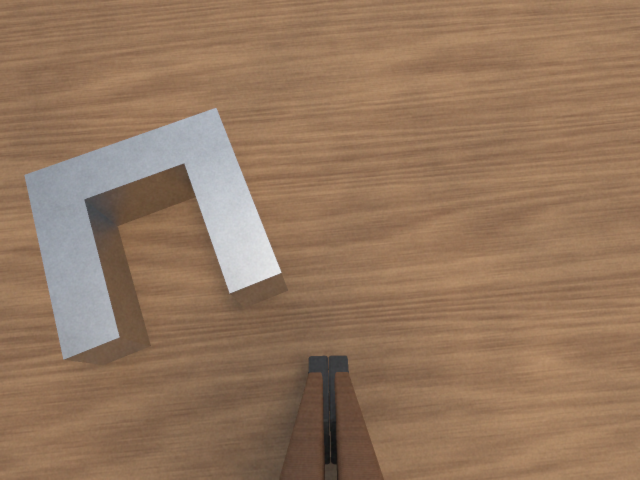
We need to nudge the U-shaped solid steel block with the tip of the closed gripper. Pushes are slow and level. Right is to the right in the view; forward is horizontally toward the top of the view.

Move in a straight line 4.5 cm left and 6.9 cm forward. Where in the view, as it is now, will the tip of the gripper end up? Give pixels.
(217, 201)

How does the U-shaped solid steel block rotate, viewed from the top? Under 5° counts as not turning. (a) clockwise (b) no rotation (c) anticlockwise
c

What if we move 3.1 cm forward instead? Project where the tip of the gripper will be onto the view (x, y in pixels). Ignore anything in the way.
(327, 290)
